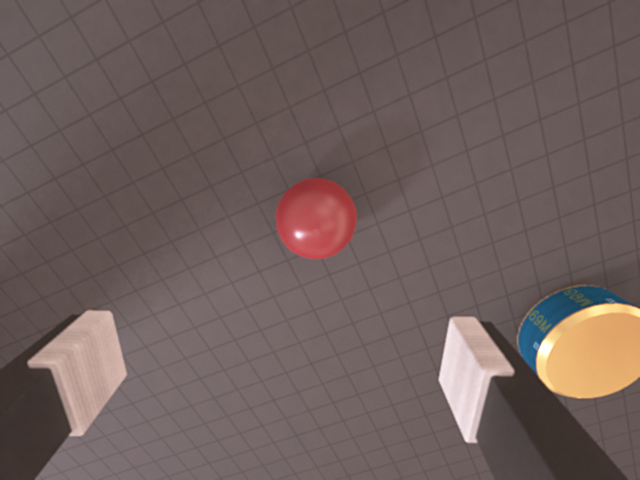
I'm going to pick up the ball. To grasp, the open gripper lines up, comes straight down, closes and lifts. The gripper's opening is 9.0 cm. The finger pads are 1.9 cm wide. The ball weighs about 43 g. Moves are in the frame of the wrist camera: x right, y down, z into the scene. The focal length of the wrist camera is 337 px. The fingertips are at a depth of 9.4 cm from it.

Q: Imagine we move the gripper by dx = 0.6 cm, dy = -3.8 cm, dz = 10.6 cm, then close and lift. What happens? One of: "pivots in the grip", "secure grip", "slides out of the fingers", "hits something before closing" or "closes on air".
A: slides out of the fingers

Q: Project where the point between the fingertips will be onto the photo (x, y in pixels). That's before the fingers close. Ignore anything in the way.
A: [311, 225]

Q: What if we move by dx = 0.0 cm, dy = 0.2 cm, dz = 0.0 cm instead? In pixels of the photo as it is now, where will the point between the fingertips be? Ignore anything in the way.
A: [282, 354]

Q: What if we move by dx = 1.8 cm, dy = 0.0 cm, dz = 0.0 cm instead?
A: [347, 347]

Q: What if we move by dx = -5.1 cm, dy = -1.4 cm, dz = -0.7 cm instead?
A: [83, 300]

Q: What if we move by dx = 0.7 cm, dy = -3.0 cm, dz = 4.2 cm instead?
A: [312, 239]
